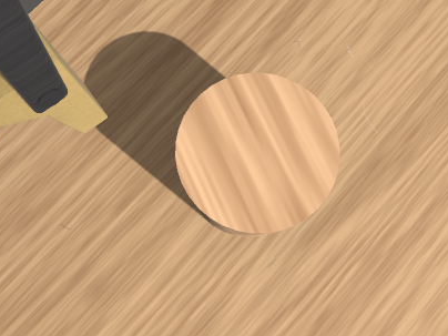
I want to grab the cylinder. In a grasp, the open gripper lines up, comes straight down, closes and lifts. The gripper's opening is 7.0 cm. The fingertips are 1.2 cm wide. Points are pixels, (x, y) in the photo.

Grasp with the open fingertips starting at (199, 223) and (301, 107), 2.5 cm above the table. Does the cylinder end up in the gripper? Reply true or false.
true
